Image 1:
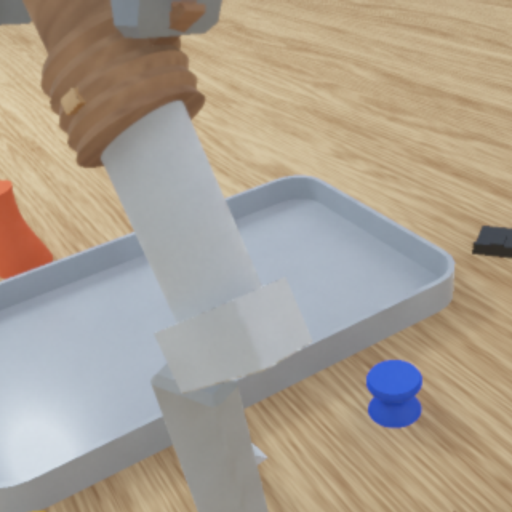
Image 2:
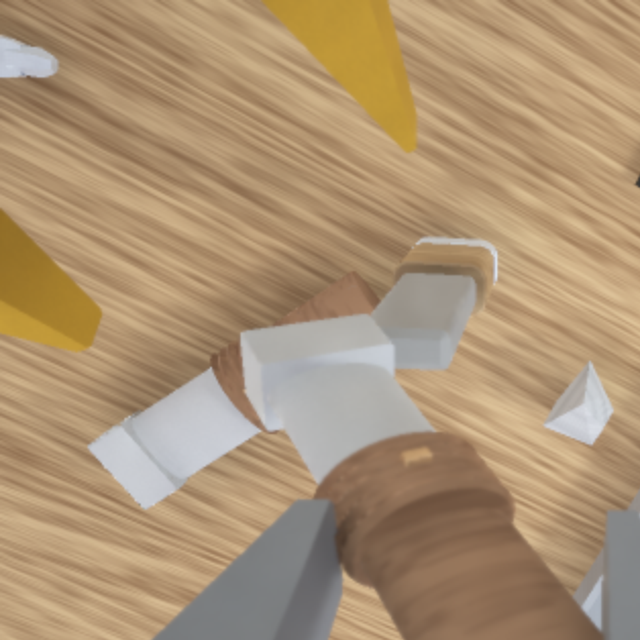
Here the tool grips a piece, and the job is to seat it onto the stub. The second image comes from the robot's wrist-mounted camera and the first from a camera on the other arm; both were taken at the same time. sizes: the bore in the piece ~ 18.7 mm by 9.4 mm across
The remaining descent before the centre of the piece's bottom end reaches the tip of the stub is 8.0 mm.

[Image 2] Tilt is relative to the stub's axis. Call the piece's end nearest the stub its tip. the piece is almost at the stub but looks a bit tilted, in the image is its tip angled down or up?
its tip is angled up.
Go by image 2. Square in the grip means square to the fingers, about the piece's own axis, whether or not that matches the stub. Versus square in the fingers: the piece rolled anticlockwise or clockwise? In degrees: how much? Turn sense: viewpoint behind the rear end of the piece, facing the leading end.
5° clockwise
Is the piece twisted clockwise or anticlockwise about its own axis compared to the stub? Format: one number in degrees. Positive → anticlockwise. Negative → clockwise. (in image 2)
0
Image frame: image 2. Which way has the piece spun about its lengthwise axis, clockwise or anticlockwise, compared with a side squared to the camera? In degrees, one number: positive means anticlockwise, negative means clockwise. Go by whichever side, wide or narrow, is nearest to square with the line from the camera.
-26
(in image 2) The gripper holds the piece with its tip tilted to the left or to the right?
The tip is tilted to the left.
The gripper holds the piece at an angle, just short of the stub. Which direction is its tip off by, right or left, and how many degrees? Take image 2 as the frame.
Left, 29 degrees
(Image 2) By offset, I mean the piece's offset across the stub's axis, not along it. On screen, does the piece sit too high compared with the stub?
Yes
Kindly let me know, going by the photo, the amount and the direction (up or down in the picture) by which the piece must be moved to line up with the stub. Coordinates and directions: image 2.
Down, 2 mm
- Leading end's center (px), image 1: [245, 368]
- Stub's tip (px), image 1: [191, 376]
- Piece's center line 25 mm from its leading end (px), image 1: [184, 230]
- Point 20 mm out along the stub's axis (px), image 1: [164, 288]
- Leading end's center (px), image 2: [308, 353]
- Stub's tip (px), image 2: [402, 350]
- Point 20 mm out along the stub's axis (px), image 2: [383, 381]
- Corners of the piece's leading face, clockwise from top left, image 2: [238, 330], [369, 312], [370, 374], [245, 396]
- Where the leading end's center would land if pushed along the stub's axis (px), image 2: [319, 342]
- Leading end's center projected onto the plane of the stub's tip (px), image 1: [253, 402]
